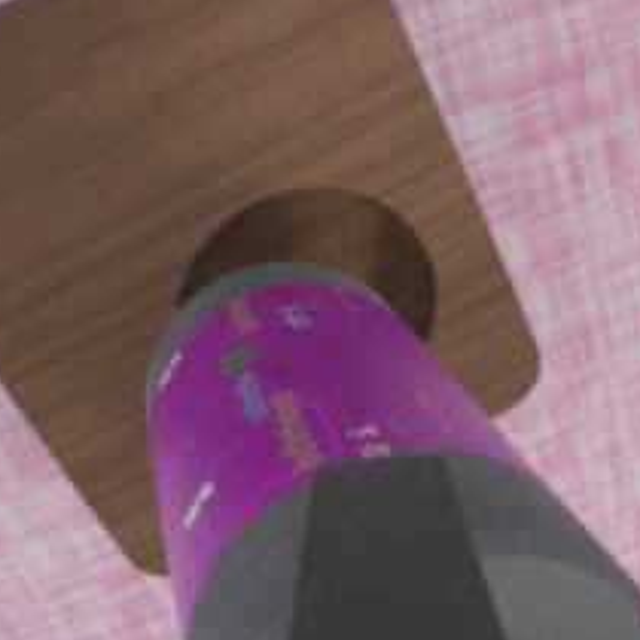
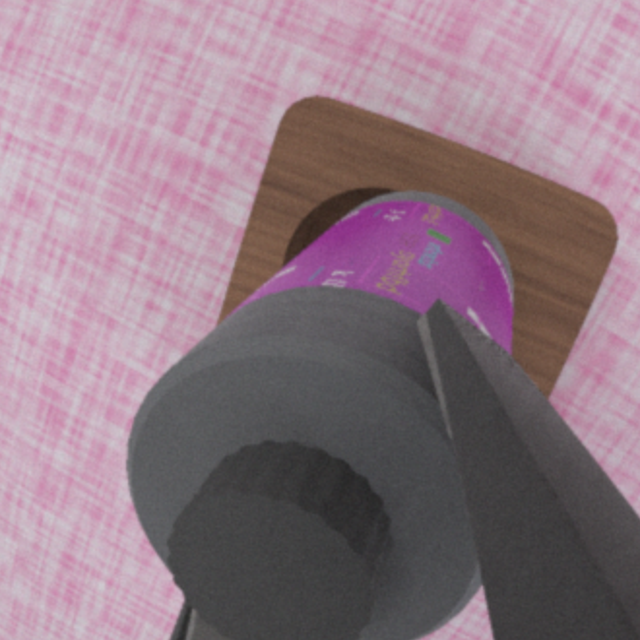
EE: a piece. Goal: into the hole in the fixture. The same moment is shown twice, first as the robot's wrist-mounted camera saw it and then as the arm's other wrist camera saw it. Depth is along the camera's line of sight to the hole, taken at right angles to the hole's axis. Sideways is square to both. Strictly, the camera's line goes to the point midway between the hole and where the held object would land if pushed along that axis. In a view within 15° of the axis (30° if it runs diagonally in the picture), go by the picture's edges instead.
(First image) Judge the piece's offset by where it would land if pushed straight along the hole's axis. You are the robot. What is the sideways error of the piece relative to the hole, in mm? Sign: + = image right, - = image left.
-12 mm

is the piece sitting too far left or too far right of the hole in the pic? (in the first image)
too far left

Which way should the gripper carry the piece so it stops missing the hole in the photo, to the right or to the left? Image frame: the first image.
It should carry it to the right.

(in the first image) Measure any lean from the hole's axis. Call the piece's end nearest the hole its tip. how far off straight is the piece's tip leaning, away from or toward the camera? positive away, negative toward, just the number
+8°

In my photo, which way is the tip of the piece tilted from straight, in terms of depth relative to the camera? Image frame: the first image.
Away from the camera

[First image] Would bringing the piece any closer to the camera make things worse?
No

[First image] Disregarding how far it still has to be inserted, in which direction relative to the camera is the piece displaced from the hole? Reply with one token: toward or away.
away
